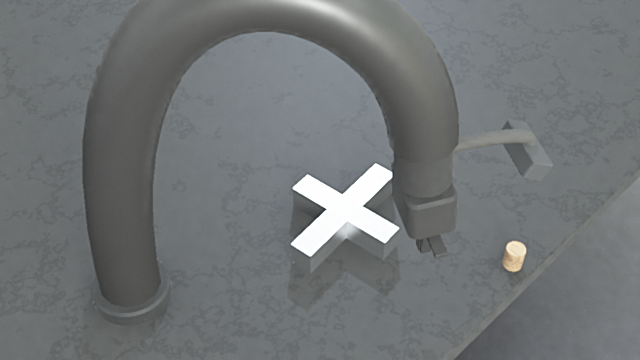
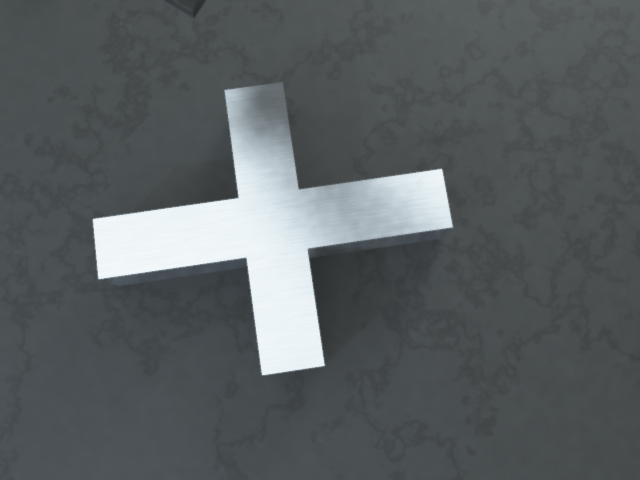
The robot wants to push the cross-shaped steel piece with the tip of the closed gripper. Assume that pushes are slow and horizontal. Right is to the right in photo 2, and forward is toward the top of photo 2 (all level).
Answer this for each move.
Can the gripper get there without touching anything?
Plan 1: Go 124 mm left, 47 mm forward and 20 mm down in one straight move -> Yes.
